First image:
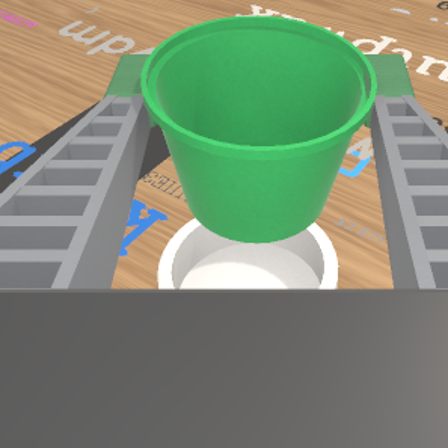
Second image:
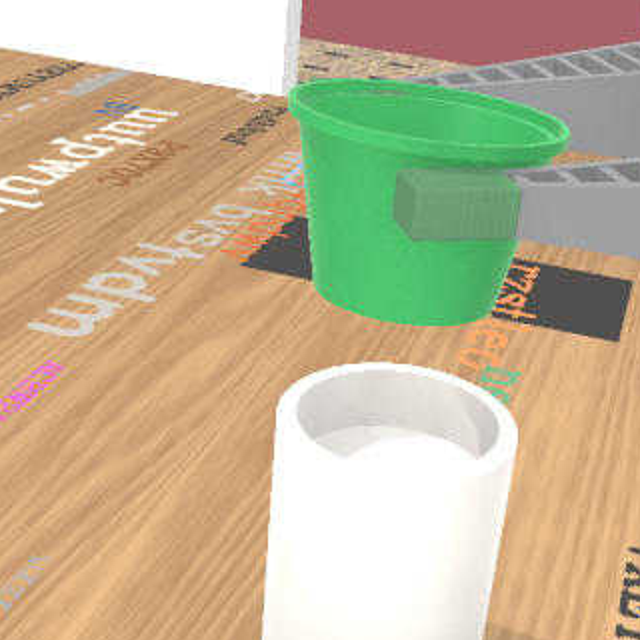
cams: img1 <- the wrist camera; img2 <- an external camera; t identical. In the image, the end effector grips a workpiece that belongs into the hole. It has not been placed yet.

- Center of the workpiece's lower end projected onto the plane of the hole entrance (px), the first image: [259, 261]
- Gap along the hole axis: 2.20 cm
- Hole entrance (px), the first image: [248, 263]
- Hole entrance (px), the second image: [398, 417]
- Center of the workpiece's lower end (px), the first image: [256, 188]
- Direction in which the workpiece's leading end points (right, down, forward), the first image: [-0.05, 0.81, 0.58]
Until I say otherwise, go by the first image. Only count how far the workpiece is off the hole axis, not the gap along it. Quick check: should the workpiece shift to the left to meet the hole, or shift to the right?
It should shift to the left.
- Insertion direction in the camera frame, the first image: [0.00, 0.84, 0.54]
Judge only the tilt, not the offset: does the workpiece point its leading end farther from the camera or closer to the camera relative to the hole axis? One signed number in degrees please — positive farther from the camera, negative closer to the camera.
+3
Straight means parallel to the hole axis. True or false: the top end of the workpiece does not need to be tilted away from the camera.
False
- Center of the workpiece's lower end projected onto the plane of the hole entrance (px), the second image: [390, 410]
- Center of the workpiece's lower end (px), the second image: [404, 291]
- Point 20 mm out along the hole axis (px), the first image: [245, 197]
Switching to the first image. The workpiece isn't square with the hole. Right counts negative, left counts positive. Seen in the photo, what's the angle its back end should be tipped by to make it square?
3°
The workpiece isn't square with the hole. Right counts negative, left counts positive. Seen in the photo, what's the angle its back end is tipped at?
-3°
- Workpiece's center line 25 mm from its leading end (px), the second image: [426, 137]
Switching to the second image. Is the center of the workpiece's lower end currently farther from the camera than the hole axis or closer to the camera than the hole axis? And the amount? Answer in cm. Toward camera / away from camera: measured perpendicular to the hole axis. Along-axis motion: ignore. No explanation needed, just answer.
Farther, 0.20 cm
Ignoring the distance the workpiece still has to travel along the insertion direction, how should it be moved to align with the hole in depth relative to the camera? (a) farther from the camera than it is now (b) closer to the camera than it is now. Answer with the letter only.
b
